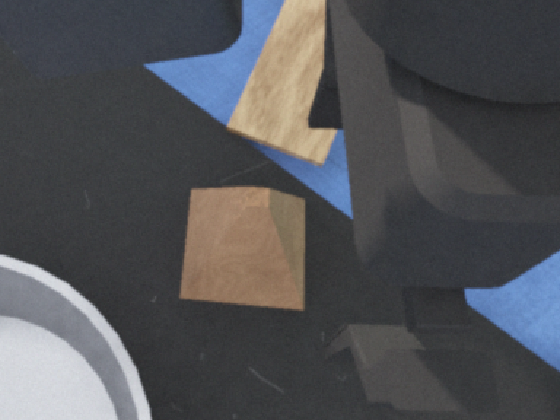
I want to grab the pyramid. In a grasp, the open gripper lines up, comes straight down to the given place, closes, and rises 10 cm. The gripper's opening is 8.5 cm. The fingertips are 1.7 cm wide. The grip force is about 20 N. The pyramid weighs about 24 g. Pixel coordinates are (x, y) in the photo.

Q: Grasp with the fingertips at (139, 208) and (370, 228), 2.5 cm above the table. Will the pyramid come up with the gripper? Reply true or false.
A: true
